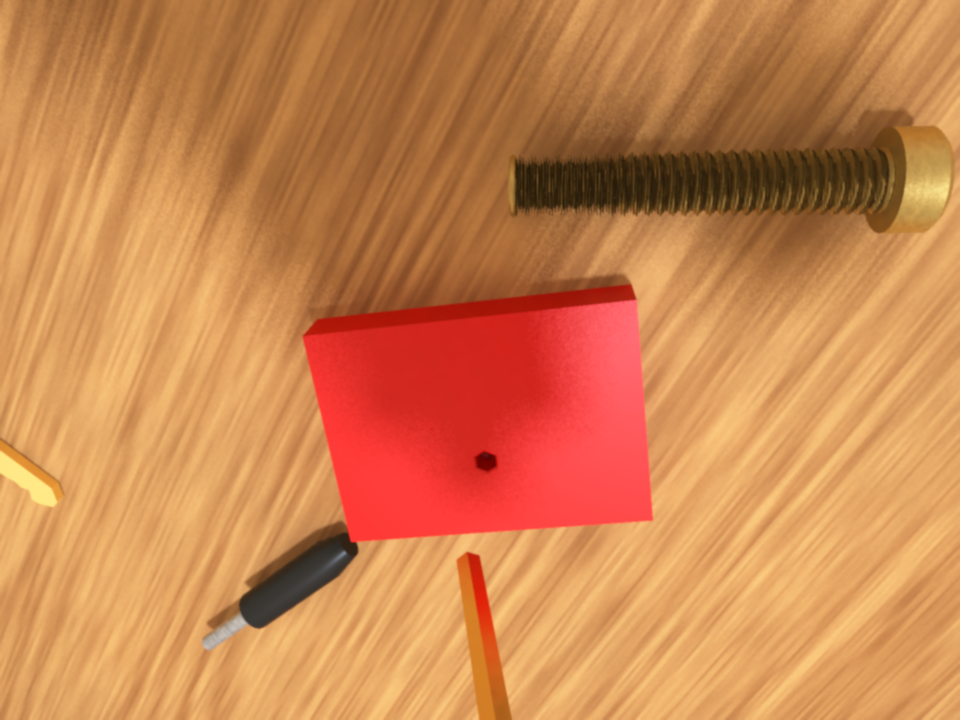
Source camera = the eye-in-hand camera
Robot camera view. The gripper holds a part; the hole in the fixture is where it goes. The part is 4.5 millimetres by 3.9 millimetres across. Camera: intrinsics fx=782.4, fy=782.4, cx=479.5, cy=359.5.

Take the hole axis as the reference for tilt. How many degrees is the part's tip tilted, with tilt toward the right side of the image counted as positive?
-10°

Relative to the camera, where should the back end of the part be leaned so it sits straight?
Away from the camera

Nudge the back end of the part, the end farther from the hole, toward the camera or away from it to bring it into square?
Away from it

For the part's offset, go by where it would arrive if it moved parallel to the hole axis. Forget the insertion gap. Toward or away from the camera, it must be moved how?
Away from the camera

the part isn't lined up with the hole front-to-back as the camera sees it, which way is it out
forward, toward the camera

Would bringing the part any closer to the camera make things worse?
Yes
